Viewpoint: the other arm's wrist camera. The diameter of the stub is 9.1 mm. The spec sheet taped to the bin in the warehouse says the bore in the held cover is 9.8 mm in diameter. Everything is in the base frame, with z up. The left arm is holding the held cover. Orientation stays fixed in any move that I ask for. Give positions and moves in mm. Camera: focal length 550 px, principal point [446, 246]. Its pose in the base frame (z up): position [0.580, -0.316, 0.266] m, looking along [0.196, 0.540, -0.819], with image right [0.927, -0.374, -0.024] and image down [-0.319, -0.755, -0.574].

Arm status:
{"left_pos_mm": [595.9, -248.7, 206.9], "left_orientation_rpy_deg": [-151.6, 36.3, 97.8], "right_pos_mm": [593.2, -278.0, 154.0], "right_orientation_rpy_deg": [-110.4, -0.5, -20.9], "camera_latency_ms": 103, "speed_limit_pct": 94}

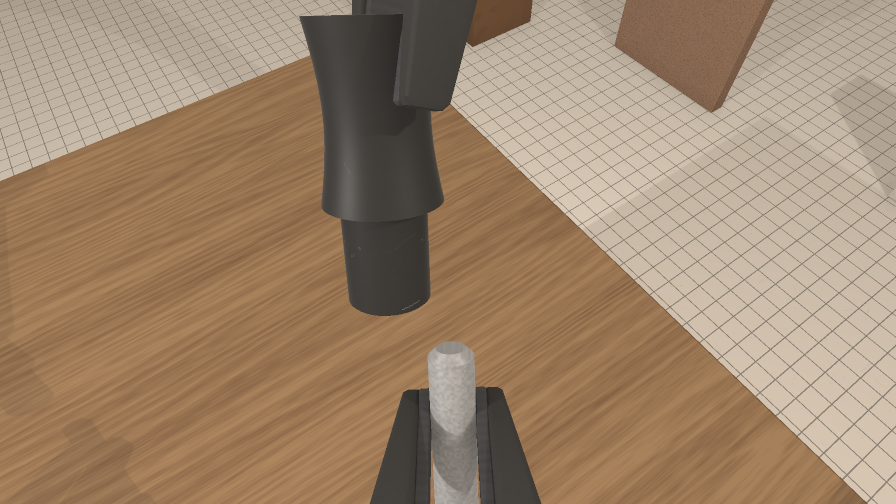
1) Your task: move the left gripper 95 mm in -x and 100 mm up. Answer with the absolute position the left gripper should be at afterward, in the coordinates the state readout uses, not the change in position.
[500.9, -248.7, 306.9]
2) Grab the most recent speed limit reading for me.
94%
